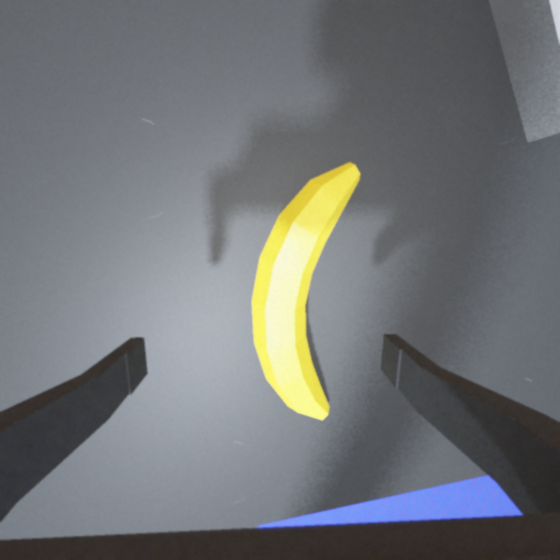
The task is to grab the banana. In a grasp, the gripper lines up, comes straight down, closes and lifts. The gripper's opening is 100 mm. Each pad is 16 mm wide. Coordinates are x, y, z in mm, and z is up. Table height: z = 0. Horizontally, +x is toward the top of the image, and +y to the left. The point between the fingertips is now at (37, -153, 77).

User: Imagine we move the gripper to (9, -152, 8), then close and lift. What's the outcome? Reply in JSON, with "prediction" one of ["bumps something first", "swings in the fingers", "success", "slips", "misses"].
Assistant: {"prediction": "success"}

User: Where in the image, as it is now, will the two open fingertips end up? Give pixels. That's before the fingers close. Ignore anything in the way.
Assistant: (191, 346) and (336, 344)
